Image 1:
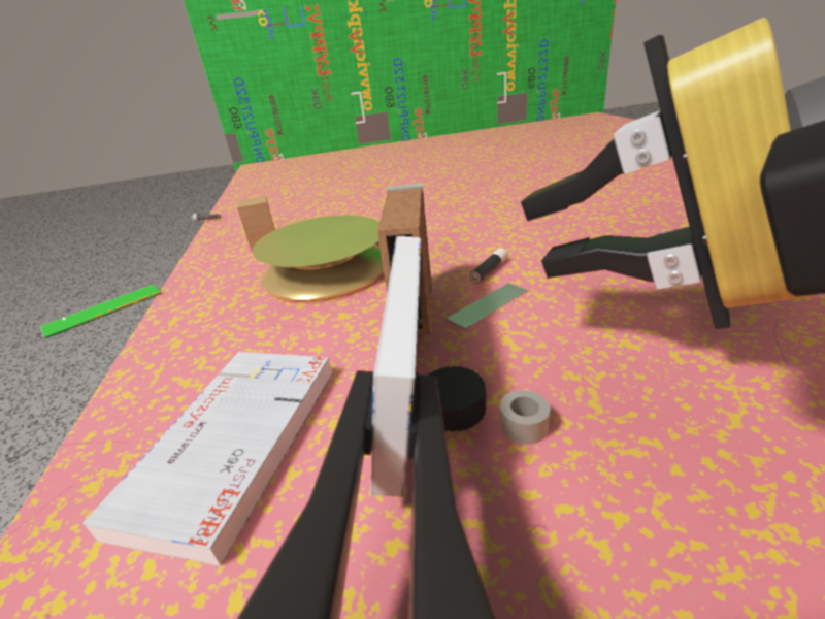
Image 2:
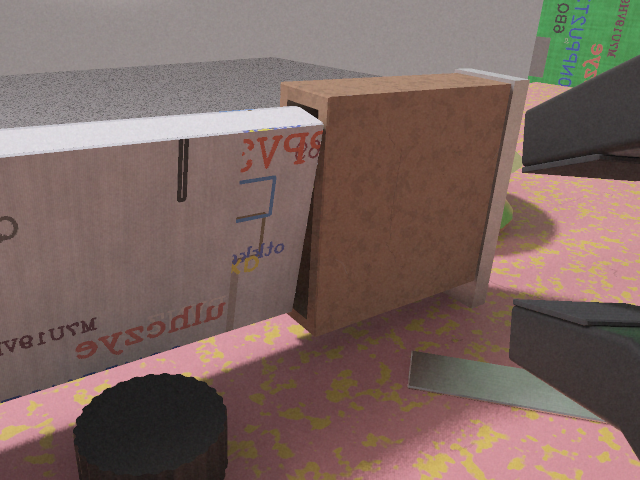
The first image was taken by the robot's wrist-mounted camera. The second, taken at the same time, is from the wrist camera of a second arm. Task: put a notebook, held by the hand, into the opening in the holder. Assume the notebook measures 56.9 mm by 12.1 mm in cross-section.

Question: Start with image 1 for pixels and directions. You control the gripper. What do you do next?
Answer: Twist the notebook 10° anticlockwise, as seen from its rear end. Then guide it straight in.
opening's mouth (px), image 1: (405, 285)
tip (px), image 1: (405, 286)
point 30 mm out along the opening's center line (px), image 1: (402, 314)
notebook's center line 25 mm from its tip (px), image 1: (402, 310)
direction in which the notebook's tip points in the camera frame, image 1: [0.03, -0.52, 0.85]
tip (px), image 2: (295, 215)
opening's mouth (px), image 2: (297, 214)
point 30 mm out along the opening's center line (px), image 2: (193, 236)
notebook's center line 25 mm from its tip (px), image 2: (209, 233)
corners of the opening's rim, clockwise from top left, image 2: (287, 99), (318, 110), (306, 319), (280, 298)
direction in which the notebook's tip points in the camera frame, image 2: [0.81, -0.20, 0.56]
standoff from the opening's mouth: 0.8 mm
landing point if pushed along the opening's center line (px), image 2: (297, 215)
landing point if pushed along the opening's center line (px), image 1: (405, 285)
